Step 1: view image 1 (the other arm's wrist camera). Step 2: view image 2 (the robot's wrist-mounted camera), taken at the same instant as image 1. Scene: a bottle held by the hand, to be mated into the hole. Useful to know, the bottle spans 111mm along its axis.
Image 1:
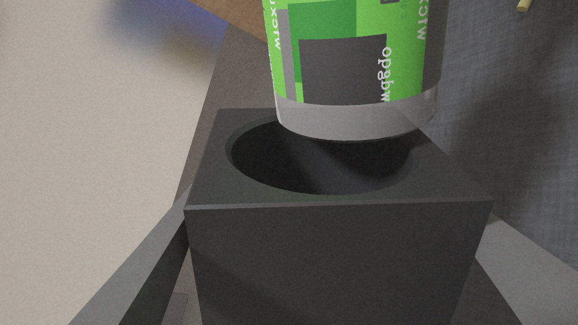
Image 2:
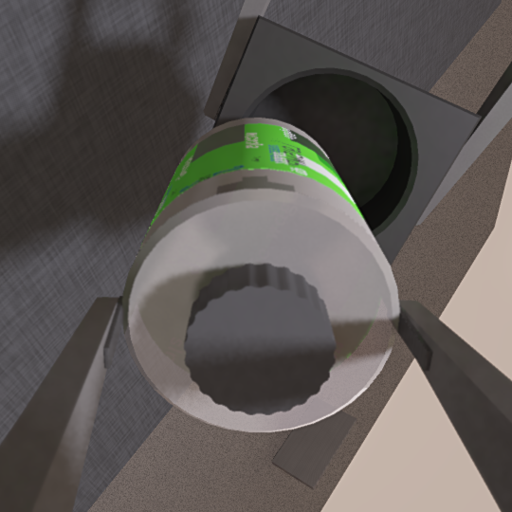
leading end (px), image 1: (353, 111)
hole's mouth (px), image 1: (320, 143)
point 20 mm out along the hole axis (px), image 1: (323, 90)
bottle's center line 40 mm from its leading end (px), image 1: (352, 10)
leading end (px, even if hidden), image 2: (253, 202)
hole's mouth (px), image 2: (320, 166)
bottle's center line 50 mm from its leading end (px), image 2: (255, 250)
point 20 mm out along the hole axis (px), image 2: (321, 178)
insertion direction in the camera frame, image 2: [0.17, -0.38, 0.91]
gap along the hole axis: 4.2 mm
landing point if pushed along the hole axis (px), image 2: (254, 200)
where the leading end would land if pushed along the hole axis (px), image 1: (352, 120)

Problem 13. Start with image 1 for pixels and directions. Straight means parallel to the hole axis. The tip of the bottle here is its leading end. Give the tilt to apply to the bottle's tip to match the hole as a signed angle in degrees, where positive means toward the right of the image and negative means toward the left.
-6°

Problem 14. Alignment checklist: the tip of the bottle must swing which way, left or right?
left

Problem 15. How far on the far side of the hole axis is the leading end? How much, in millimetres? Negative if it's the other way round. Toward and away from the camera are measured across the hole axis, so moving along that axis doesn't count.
26.0

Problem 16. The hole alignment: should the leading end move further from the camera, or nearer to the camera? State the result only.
nearer

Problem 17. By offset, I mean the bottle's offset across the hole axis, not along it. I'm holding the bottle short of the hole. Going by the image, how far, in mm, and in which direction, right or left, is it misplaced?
11.9 mm, right

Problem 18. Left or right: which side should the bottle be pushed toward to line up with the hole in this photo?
left

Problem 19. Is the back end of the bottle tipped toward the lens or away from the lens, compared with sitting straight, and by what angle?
Toward the lens, 2°

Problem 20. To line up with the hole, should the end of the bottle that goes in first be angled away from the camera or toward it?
toward
